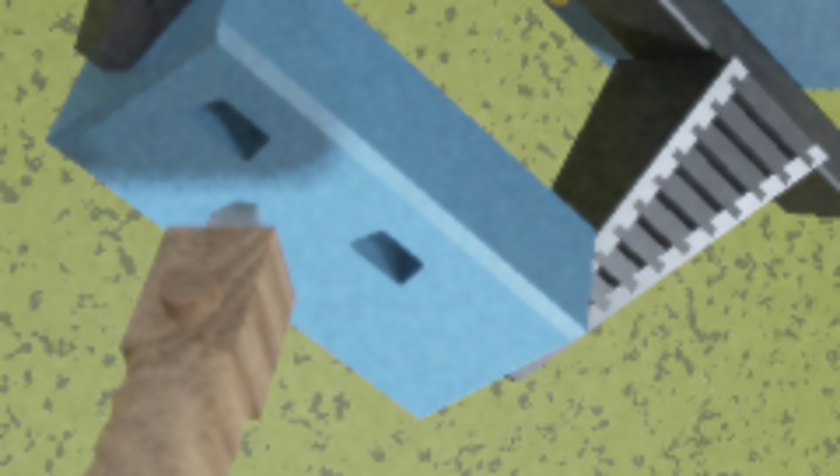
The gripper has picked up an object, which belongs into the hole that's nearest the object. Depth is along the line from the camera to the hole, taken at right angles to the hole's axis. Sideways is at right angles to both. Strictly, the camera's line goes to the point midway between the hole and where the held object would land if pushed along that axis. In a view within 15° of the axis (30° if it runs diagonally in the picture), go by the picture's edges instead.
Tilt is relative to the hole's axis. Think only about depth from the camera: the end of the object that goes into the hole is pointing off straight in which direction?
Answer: Toward the camera

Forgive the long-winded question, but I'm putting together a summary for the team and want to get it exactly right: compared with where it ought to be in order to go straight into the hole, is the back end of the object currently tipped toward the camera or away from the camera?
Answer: Away

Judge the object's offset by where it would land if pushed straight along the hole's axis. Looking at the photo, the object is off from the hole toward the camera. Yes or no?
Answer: No

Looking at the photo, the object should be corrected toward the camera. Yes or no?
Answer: Yes

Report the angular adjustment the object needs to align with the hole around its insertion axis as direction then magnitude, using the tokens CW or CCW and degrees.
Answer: CCW 36

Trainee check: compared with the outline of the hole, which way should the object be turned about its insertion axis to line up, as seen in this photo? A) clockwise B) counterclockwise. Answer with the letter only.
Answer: B

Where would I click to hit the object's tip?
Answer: (249, 215)

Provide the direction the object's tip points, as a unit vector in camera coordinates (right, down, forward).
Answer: [0.02, -0.67, 0.74]

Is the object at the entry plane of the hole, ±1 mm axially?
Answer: no

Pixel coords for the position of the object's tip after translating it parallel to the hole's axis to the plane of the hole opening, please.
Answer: (269, 156)

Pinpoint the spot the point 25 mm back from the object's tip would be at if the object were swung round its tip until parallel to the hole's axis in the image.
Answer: (172, 444)
